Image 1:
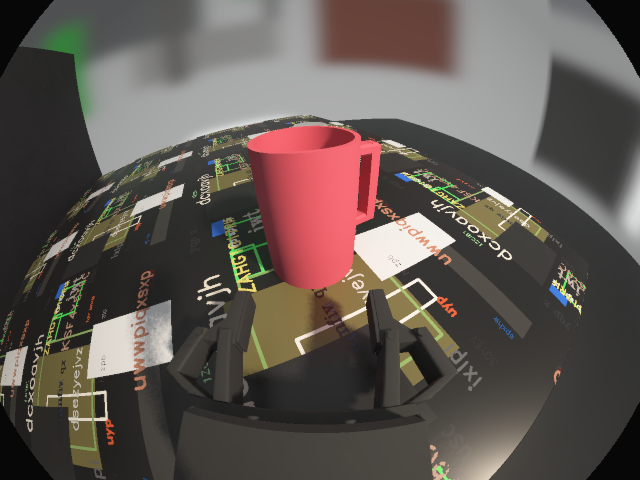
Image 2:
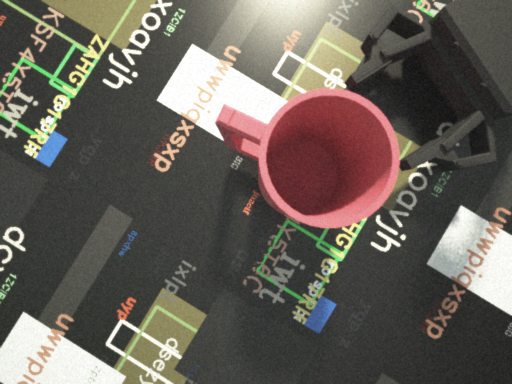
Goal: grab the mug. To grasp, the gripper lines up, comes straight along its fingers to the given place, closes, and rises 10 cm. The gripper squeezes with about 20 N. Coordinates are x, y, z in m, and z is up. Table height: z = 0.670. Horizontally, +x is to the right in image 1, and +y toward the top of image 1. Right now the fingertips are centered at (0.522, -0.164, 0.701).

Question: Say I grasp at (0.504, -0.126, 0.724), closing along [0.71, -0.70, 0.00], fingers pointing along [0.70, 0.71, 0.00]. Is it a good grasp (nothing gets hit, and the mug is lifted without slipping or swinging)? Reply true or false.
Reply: false
